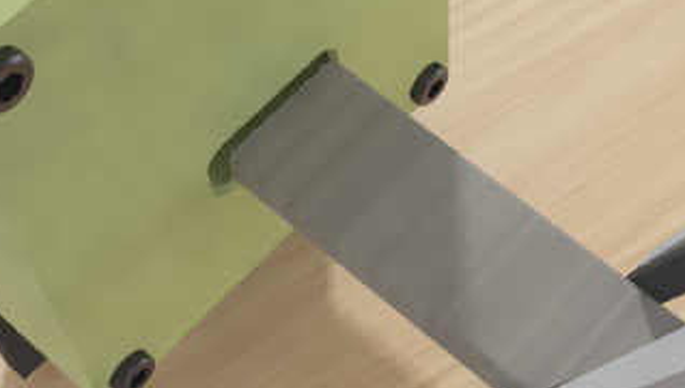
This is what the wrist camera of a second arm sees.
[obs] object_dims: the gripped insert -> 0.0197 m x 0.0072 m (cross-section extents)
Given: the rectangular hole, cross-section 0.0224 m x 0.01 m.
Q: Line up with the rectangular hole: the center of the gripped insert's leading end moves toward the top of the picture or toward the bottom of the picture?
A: down
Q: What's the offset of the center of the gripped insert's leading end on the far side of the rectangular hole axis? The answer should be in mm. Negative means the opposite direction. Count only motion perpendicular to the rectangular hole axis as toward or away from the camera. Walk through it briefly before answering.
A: Leading end at (282, 117), rectangular hole at (275, 123)
Gap along the axis ≈ 0.2 mm
Pushed straight in, it lands at (281, 116)
Its miss has a component of 1.2 px further from the camera
Scale that way ≈ 3.21 px/mm
Offset = 1.2 / 3.21 = 0.4 mm
Answer: 0.4
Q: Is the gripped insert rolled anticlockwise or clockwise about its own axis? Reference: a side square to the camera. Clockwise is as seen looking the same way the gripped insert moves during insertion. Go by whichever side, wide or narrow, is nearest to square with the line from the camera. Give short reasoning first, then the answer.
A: Across its leading end, its midline runs from (231, 165) to (332, 70)
Square to the camera, that would run from (237, 174) to (327, 59)
So it's rolled about 21° clockwise
Answer: clockwise
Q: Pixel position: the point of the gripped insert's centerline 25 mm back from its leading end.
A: (428, 231)
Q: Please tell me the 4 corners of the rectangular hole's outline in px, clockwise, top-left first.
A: (209, 161), (332, 46), (336, 87), (218, 199)
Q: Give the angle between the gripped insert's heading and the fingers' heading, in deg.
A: 69
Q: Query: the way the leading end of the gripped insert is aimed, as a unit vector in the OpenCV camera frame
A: [-0.73, -0.57, 0.36]
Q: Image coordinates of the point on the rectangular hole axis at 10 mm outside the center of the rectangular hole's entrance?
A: (331, 167)
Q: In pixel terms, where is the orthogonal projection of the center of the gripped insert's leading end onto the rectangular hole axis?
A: (276, 123)
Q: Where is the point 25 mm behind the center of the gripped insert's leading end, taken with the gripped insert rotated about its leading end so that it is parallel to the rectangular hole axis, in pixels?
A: (428, 230)
